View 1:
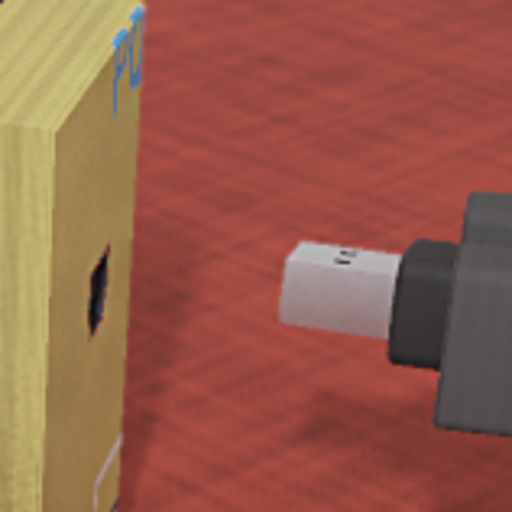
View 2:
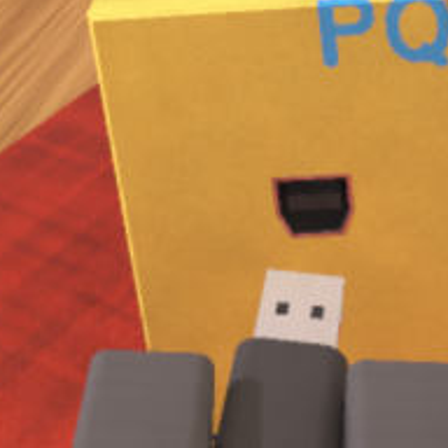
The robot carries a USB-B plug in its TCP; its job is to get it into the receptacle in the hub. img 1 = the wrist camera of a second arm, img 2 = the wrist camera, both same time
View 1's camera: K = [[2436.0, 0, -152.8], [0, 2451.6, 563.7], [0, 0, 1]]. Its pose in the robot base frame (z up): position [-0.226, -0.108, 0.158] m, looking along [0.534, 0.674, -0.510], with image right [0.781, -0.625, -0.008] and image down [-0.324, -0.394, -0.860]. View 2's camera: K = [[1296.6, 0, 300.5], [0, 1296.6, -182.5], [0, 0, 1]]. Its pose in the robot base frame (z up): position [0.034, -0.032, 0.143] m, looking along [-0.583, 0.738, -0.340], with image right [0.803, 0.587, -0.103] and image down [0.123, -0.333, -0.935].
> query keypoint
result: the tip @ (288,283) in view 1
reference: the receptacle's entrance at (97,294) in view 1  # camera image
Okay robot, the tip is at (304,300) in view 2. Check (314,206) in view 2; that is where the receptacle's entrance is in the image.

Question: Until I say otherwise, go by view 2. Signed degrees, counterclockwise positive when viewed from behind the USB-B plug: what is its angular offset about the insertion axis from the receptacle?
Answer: -8
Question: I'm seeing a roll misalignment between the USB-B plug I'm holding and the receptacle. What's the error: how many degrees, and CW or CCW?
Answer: 8° CW
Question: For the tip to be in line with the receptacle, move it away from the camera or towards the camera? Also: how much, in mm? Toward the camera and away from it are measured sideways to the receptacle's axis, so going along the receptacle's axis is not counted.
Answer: away, 3.9 mm
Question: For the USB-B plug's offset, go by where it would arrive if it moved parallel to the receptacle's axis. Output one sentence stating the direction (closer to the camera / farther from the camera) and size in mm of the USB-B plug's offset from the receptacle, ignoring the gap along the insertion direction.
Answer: The USB-B plug is 3.9 mm closer to the camera.
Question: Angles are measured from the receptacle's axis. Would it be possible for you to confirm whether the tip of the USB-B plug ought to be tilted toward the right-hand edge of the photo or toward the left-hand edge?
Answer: It ought to be tilted toward the left-hand edge.
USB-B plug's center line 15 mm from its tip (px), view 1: (428,303)
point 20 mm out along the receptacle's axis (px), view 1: (277,316)
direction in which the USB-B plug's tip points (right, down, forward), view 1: [-0.93, -0.18, 0.32]
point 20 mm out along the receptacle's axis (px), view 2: (305,324)
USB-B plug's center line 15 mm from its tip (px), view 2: (286,411)
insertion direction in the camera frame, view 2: [0.06, -0.35, 0.94]
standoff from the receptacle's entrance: 20.9 mm
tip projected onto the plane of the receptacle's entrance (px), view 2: (314,178)
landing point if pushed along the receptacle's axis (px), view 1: (100,260)
